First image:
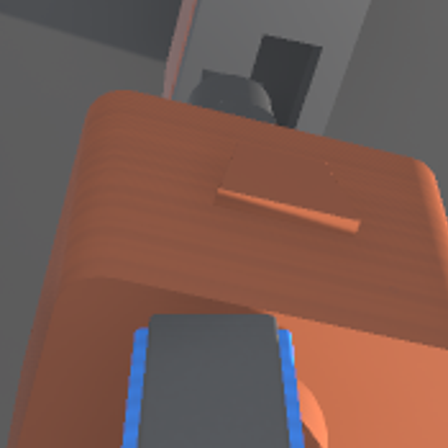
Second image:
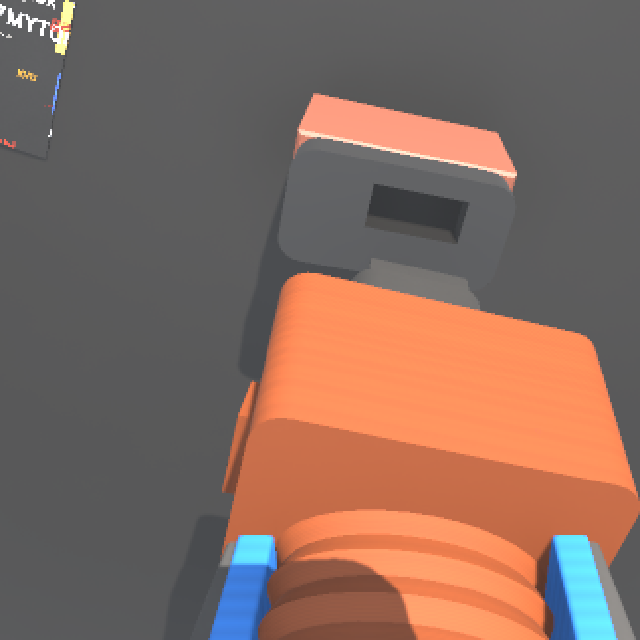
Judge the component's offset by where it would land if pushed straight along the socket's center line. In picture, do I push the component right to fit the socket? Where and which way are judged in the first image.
Yes
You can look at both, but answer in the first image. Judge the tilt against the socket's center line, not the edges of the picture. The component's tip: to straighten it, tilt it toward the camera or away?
Toward, by 2°.
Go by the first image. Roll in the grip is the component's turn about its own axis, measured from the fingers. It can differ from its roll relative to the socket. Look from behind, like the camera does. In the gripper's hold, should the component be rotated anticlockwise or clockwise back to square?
It should be rotated anticlockwise by 15 degrees.
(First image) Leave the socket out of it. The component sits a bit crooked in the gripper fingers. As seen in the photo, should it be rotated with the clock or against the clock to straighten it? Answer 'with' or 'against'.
against
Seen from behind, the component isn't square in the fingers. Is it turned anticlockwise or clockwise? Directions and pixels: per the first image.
clockwise
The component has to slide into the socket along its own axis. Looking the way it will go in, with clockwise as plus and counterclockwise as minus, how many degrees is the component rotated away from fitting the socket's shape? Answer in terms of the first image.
+2°
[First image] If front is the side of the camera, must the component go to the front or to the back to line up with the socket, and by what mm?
To the back, 2 mm.
